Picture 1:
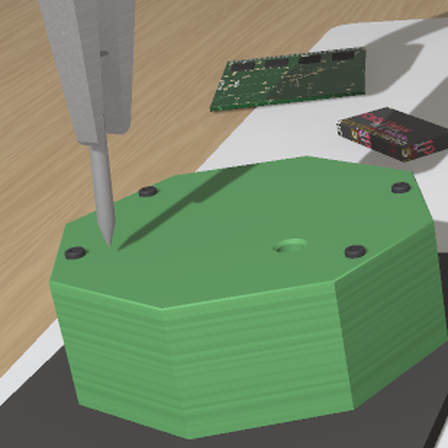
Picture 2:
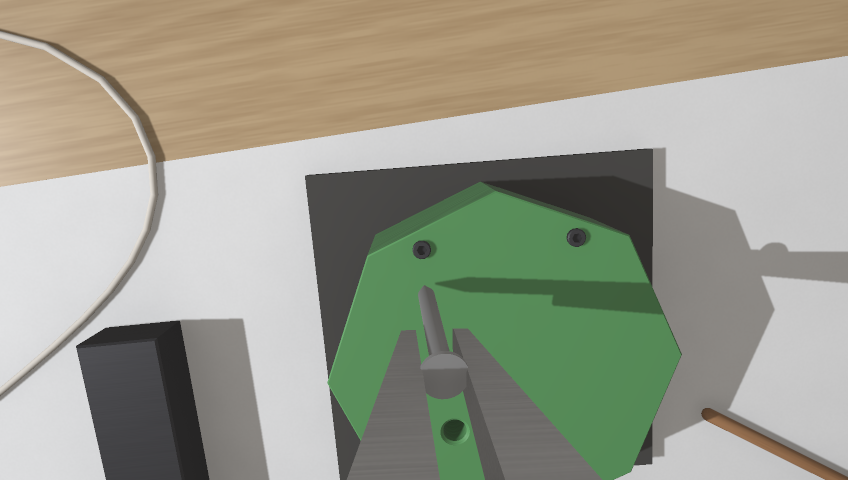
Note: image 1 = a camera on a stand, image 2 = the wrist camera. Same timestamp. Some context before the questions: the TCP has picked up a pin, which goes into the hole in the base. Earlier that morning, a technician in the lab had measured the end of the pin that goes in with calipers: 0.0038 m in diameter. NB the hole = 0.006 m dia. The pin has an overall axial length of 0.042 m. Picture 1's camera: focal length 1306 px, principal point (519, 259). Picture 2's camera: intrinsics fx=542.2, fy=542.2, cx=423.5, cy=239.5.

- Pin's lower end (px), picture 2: (424, 286)
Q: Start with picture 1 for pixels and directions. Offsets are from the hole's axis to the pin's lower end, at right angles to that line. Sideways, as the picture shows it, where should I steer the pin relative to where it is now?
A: Further right
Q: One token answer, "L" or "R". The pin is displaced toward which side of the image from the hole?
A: L
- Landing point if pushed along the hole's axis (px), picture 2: (424, 283)
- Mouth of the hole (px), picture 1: (290, 245)
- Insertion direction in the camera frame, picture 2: [-0.02, -0.18, 0.98]
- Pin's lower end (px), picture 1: (109, 246)
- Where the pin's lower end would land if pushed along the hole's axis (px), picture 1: (111, 255)
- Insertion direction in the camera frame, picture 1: [0.08, 0.91, 0.40]
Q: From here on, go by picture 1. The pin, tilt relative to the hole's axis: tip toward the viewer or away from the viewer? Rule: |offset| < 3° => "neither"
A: neither
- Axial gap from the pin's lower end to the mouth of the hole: 2.2 mm
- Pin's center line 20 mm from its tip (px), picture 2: (432, 320)
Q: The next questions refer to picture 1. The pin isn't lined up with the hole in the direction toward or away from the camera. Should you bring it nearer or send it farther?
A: Nearer
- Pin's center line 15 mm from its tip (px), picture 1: (101, 180)
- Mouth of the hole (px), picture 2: (455, 431)
